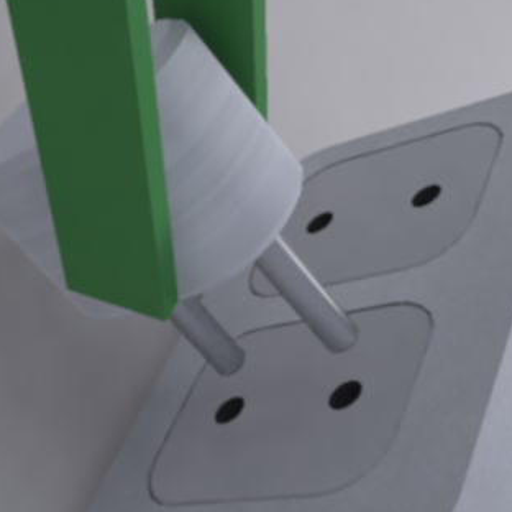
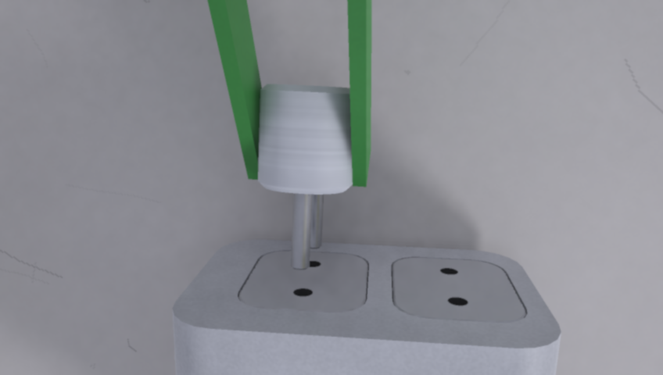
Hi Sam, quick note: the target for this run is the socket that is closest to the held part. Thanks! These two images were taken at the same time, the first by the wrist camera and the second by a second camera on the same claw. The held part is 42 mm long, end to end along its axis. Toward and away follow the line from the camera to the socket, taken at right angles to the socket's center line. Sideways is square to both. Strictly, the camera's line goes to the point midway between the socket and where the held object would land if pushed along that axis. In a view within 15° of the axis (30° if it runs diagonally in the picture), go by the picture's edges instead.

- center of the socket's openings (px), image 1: [285, 402]
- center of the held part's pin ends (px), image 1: [287, 354]
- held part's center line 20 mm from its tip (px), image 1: [186, 239]
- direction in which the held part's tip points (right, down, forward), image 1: [0.61, 0.70, 0.38]
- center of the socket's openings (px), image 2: [308, 277]
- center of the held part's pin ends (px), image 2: [307, 256]
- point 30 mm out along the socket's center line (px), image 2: [309, 164]
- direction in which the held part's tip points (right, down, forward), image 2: [-0.05, 0.99, 0.16]
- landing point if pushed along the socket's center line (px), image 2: [306, 285]
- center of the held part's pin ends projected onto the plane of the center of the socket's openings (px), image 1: [320, 396]

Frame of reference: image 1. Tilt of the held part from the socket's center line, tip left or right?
right

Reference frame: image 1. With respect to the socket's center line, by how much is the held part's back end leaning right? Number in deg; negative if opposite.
-3

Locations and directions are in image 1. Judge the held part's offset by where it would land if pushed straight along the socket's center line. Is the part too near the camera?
Yes

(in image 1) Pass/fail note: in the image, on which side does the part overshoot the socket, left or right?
Right

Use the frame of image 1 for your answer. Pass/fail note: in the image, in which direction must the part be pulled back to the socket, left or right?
Left

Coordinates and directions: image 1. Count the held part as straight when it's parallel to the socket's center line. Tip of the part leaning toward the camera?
Yes

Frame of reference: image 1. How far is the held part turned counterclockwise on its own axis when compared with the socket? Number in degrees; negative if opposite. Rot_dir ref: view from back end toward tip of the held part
-3

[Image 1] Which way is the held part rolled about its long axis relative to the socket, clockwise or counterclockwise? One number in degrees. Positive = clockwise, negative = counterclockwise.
+3

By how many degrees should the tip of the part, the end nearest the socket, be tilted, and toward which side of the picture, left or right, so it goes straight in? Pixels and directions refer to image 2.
2° to the right

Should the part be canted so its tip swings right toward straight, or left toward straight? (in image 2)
Right
